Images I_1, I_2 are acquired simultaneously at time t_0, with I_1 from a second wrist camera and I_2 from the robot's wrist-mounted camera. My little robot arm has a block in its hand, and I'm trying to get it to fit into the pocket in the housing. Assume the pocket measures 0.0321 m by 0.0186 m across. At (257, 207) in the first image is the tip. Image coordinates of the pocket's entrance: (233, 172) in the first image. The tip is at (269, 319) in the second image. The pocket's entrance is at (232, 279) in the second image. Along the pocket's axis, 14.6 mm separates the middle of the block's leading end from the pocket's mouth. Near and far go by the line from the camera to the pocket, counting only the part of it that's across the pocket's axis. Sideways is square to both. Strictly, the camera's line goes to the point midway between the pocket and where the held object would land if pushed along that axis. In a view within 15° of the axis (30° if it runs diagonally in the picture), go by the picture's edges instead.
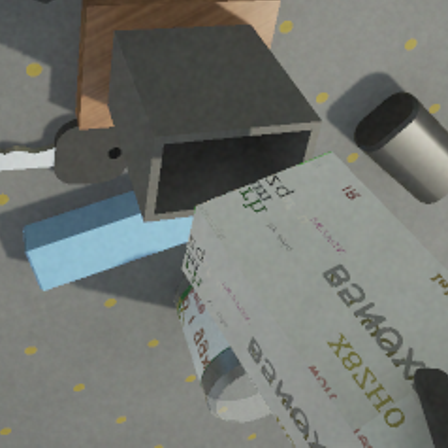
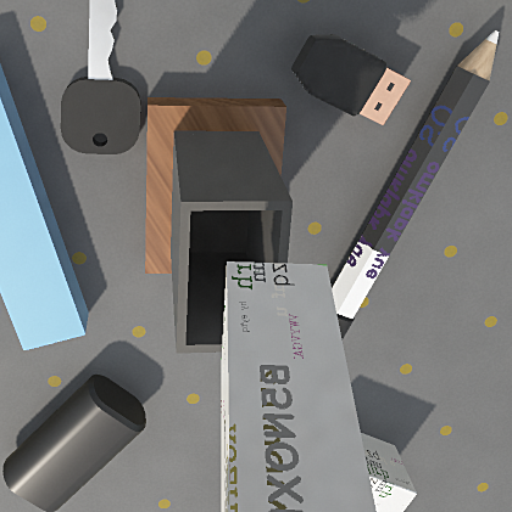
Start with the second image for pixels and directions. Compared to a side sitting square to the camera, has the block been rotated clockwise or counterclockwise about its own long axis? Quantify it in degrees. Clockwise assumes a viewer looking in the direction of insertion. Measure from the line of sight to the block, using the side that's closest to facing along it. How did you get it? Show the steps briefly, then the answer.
Across its tip, its midline runs from (223, 318) to (316, 321)
Square to the camera, that would run from (223, 322) to (316, 317)
So it's rolled about 7° clockwise
=> clockwise, 7 degrees

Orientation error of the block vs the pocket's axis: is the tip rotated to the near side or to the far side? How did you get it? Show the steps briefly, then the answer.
Tip at (269, 319)
20 mm back along its center line: (279, 430)
If it were straight, that would be at (295, 407)
The difference has a component of 23.3 px to the far side
At about 5.13 px/mm, that's 23.3 / 5.13 = 4.5 mm
Its tail end leans asin(4.5 / 20) = 13° that way, so its tip points to the near side
=> near side
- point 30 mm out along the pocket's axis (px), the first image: (295, 296)
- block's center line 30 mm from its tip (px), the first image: (374, 355)
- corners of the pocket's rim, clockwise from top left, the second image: (190, 210), (282, 210), (271, 343), (185, 345)
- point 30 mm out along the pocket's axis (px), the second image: (257, 392)
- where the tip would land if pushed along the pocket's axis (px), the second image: (256, 273)
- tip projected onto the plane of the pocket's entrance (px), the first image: (230, 154)
